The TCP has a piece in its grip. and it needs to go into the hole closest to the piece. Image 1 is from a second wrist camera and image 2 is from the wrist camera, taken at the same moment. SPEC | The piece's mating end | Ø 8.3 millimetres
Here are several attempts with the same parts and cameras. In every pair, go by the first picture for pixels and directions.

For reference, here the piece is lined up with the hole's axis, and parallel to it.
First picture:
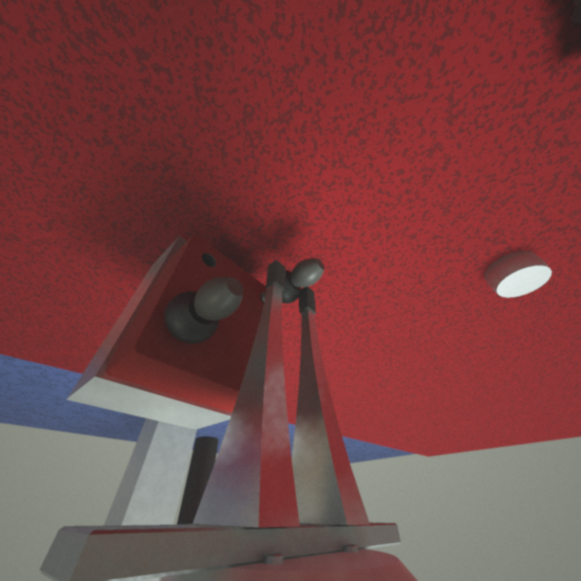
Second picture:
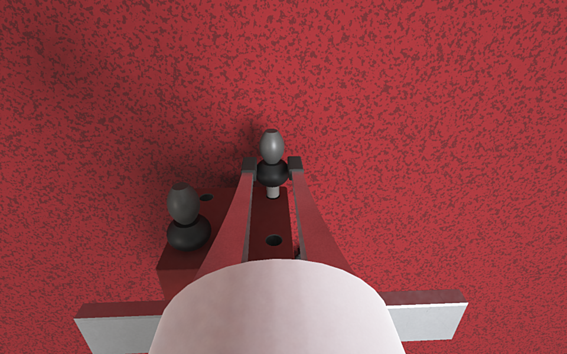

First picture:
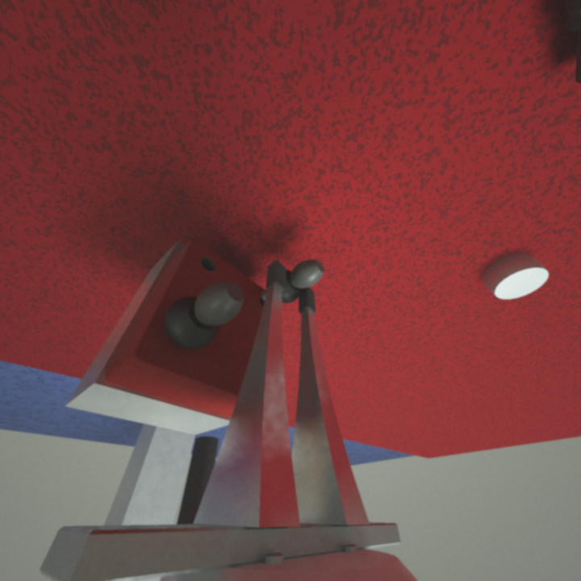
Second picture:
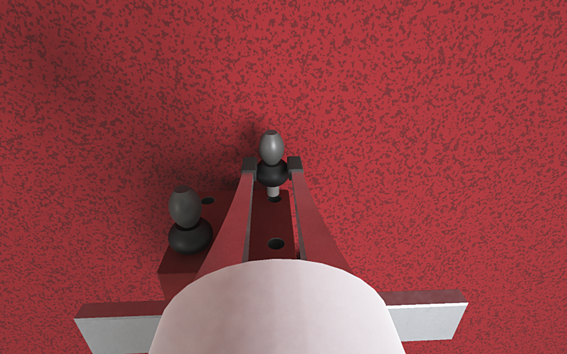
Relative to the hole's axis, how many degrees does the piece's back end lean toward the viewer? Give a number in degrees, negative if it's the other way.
5
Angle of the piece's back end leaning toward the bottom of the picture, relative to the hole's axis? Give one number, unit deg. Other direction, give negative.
3
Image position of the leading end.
[266, 296]
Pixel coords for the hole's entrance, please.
[264, 302]
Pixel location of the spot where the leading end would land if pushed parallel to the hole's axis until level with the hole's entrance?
[264, 297]
